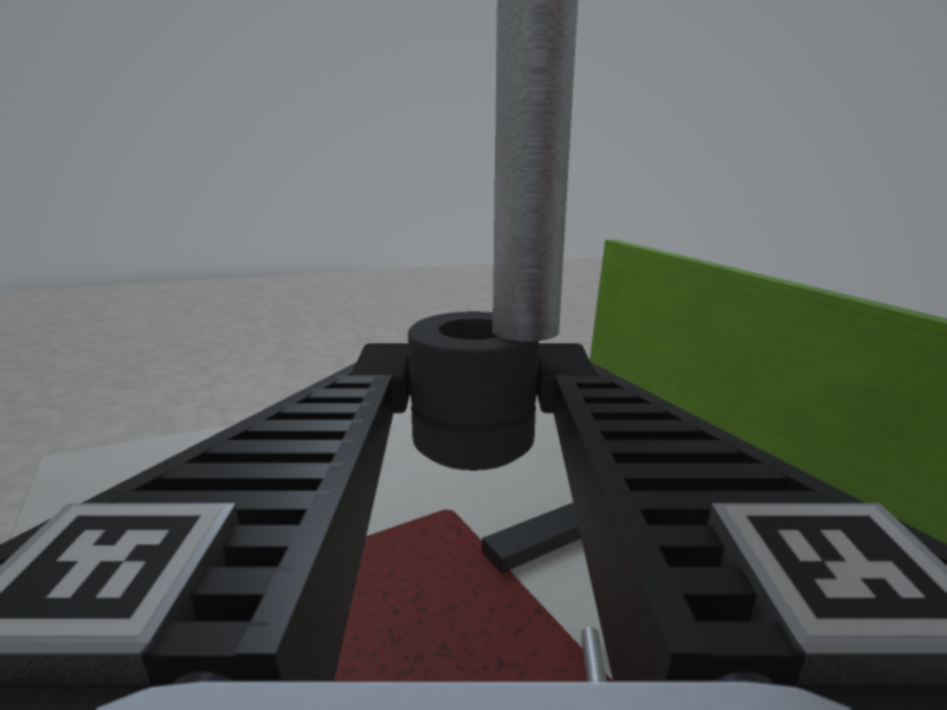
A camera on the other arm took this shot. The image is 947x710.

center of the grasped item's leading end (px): (525, 330)
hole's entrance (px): (473, 328)
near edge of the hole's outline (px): (471, 339)
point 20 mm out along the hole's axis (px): (473, 218)
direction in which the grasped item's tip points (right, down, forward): [0.00, 0.94, 0.34]
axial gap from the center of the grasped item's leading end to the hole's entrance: 0 mm
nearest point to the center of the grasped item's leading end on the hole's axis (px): (473, 327)
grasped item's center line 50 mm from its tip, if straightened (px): (536, 15)
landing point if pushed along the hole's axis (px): (525, 331)

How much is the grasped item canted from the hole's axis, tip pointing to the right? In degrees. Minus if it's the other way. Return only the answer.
0

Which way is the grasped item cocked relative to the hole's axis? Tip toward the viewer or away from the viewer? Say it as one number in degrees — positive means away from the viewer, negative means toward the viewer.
0
